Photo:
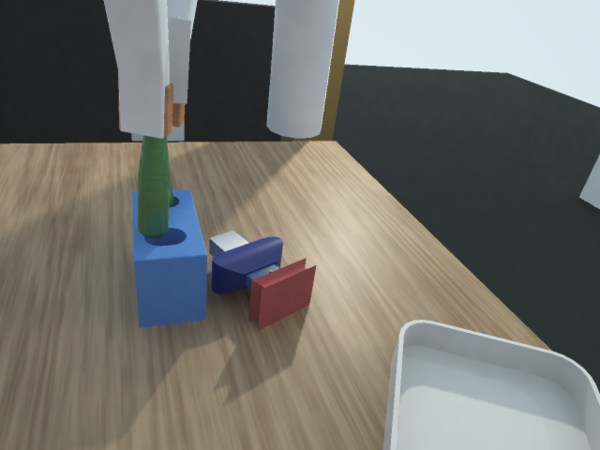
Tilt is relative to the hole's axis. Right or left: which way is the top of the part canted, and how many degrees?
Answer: Right, 3 degrees
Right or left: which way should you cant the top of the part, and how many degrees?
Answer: Left, 3 degrees
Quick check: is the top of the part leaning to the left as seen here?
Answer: No.
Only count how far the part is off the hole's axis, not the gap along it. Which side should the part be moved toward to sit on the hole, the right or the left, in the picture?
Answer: right
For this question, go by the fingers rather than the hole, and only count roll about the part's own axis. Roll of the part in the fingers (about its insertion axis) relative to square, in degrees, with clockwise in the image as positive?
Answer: -25°
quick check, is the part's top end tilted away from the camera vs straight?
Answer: yes
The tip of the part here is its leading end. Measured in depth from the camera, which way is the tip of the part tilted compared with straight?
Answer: Toward the camera
